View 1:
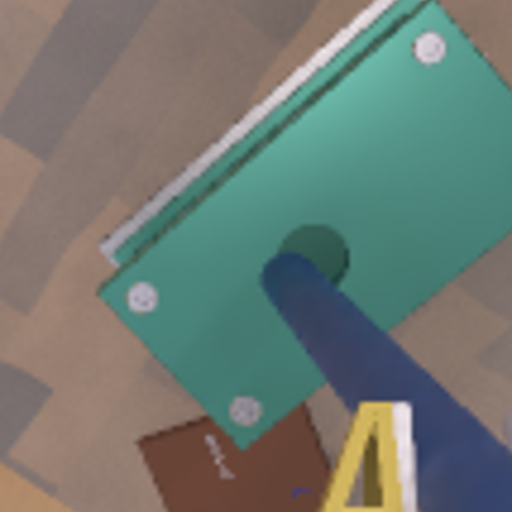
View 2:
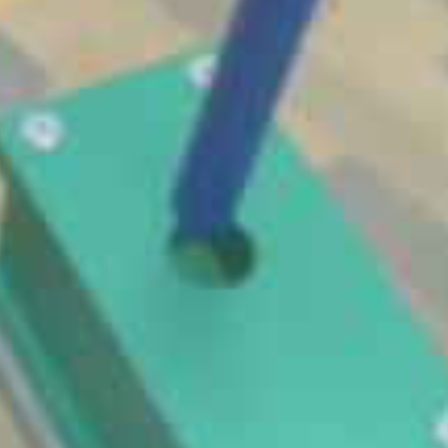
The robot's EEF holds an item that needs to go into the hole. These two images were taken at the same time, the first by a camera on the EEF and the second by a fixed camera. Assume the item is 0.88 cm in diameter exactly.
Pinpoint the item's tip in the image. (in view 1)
(288, 279)
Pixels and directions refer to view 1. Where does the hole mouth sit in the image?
(313, 259)
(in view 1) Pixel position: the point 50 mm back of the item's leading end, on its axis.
(335, 333)
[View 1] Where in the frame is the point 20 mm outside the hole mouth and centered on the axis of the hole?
(318, 287)
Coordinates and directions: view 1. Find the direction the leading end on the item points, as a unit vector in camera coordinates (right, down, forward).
[0.00, -0.20, 0.98]
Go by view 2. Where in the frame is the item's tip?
(203, 202)
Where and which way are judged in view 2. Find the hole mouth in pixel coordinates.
(211, 250)
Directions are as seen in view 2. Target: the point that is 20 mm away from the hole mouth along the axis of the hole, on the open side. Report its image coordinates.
(232, 152)
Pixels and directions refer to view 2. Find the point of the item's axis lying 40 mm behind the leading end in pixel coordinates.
(268, 24)
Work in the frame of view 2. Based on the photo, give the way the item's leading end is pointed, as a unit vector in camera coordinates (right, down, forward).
[-0.11, 0.67, 0.73]
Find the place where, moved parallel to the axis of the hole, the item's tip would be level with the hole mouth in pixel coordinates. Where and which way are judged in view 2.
(199, 220)
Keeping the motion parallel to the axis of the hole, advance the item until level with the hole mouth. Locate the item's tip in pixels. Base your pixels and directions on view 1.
(287, 273)
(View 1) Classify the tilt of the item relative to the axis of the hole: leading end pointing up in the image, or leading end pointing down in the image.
down
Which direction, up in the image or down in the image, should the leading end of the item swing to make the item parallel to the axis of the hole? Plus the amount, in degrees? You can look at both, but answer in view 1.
up, 5°
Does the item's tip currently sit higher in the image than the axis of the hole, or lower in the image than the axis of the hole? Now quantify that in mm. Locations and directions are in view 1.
lower, 2.5 mm
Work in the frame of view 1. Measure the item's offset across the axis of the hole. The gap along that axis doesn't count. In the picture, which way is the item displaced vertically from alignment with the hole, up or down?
Down
